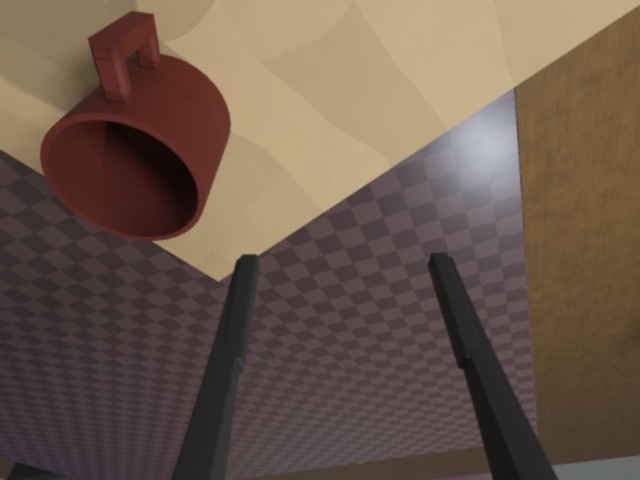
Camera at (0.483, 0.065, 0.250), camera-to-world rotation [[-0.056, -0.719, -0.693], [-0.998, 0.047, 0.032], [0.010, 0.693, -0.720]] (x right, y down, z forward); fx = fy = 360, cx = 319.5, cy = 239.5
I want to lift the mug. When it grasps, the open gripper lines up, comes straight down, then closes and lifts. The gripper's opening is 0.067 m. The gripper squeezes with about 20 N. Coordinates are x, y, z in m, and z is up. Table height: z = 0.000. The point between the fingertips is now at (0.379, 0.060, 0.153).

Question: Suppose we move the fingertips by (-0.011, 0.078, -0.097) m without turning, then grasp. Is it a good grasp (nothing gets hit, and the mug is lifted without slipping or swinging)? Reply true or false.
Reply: true
